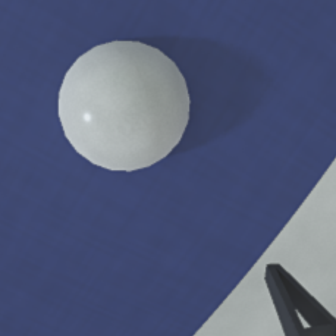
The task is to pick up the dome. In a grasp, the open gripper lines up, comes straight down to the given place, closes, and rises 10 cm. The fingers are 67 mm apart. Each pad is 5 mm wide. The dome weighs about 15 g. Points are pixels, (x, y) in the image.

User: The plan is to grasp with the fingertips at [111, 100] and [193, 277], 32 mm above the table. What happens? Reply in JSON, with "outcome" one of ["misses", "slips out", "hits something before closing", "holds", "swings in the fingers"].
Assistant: {"outcome": "misses"}
